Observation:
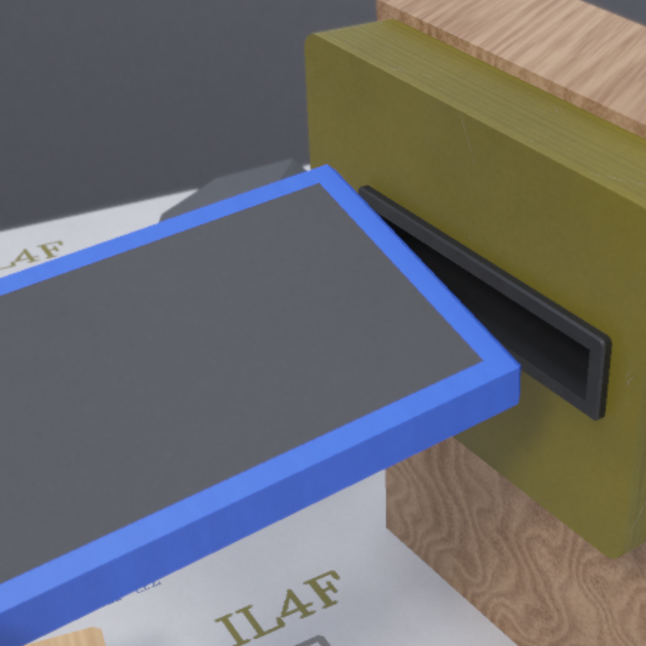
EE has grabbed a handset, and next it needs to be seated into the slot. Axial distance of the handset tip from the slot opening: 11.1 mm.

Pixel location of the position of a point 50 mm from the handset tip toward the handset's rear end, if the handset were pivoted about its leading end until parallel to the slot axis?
(155, 366)
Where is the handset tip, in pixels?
(421, 274)
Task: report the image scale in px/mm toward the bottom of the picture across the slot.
5.3
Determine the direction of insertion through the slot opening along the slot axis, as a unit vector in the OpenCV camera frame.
[0.72, -0.32, 0.61]
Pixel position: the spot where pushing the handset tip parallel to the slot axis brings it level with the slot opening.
(470, 256)
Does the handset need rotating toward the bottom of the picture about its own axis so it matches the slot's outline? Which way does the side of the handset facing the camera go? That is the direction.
no
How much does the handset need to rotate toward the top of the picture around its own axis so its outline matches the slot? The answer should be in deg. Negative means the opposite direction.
8.8
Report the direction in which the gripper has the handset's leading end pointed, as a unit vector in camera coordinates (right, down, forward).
[0.79, -0.38, 0.47]
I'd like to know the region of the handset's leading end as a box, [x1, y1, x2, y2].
[335, 170, 520, 392]
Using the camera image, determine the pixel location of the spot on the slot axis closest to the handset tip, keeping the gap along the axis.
(419, 314)
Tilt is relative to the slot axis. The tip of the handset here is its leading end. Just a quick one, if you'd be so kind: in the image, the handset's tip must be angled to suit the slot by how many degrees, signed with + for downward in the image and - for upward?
+2.7°
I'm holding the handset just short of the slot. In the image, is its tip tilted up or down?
Up
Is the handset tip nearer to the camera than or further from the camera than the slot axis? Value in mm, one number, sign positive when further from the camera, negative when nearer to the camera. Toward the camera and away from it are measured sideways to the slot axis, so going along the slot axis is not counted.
-5.5
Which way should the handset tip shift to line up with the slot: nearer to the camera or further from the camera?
further
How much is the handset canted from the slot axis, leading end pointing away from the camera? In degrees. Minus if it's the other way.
-9.4
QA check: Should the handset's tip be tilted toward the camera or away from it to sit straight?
The tip should be tilted 9.4° away from the camera.
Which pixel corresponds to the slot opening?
(467, 296)
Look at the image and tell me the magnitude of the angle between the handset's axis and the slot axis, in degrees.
9.7 deg
